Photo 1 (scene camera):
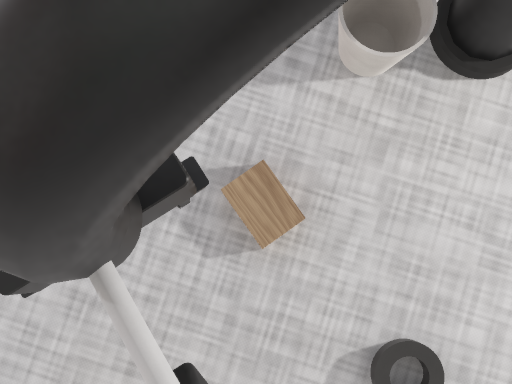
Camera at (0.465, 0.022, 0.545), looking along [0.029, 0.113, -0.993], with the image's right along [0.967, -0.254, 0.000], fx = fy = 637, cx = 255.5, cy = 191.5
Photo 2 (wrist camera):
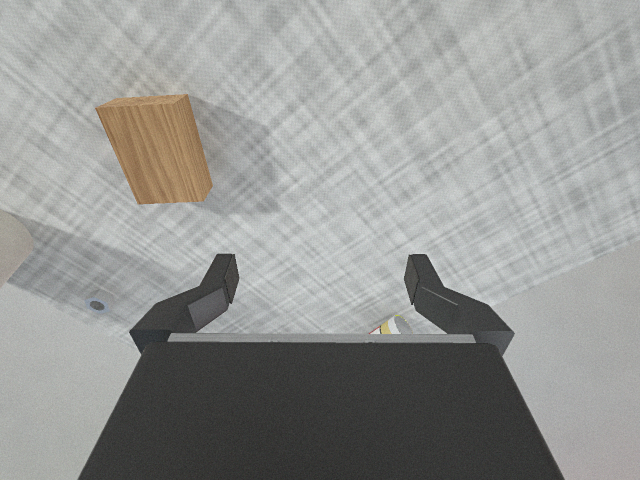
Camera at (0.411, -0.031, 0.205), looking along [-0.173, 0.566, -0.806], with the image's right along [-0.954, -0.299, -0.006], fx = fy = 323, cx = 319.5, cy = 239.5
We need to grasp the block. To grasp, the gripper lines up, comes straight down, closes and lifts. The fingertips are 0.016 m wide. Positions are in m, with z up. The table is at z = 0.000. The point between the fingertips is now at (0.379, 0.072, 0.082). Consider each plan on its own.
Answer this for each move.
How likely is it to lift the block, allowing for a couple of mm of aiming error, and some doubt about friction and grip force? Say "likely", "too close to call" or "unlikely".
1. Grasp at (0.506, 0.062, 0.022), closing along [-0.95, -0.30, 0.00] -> too close to call
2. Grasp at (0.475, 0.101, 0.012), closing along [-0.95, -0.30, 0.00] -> likely
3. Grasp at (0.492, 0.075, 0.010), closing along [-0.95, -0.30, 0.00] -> likely
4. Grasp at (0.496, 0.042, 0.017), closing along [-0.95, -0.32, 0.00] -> likely
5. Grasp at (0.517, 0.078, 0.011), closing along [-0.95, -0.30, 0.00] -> unlikely
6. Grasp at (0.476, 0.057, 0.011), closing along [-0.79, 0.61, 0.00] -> unlikely
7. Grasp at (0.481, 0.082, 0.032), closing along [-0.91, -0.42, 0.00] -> unlikely
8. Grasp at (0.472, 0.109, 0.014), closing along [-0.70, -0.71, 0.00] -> unlikely
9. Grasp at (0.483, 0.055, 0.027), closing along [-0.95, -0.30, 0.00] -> unlikely
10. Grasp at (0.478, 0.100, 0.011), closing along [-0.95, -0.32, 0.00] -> likely
